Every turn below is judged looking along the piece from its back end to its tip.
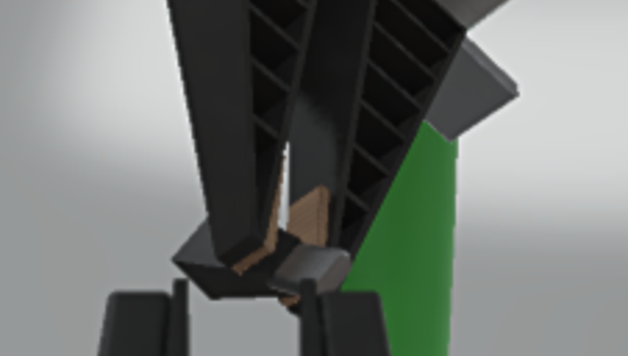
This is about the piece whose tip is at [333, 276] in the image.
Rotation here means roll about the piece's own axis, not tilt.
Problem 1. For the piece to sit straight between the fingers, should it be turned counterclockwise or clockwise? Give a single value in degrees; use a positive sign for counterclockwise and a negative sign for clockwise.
-9

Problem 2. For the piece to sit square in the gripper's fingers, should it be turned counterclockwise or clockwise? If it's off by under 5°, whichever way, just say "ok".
Clockwise
